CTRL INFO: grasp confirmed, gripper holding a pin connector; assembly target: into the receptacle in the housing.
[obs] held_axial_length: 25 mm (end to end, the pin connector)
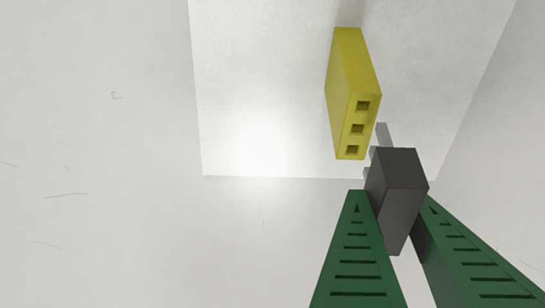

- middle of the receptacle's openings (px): (357, 129)
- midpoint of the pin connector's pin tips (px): (373, 148)
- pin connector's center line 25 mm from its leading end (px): (393, 225)
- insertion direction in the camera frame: [-0.01, -0.70, 0.72]
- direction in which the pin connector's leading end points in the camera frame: [-0.01, -0.70, 0.72]
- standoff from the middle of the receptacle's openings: 9.0 mm
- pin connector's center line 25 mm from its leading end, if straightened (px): (393, 225)
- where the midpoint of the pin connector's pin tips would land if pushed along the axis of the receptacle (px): (367, 126)
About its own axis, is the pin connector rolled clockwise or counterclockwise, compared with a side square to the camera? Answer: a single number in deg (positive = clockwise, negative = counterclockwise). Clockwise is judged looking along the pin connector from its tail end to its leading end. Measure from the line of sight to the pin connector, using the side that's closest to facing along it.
22
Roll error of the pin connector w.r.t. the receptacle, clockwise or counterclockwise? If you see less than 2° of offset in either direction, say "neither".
neither
